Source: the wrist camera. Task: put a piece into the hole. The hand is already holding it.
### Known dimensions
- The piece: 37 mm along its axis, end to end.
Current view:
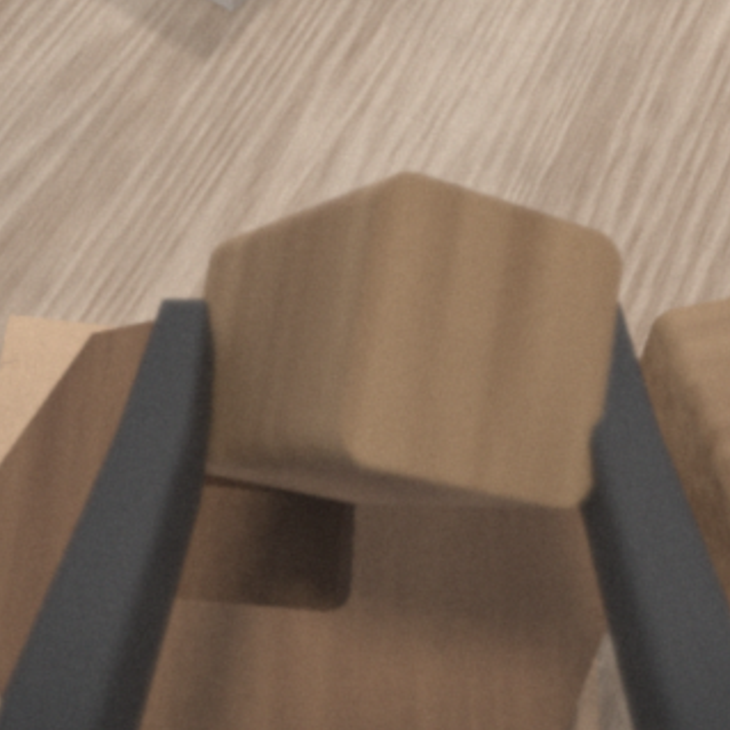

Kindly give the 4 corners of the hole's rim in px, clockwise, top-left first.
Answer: [171, 422], [358, 442], [350, 614], [150, 596]

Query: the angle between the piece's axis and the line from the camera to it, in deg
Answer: 24.6

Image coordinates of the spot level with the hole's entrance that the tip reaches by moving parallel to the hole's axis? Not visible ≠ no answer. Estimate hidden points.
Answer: [265, 549]

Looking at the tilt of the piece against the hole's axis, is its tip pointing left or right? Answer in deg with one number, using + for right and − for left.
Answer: -22.7

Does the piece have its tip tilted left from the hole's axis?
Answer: Yes

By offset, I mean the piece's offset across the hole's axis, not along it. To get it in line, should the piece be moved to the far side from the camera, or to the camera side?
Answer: To the far side from the camera, 4.3 mm.

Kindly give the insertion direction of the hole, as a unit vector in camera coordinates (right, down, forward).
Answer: [-0.17, 0.52, 0.84]

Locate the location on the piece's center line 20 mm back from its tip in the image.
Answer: [392, 358]

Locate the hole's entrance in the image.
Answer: [258, 516]

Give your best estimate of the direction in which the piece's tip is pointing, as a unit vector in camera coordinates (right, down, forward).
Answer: [-0.48, 0.05, 0.88]

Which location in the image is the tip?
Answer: [300, 373]

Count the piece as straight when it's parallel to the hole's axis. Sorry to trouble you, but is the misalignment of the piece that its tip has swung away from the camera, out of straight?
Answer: Yes

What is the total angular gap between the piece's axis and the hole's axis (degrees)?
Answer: 32.2
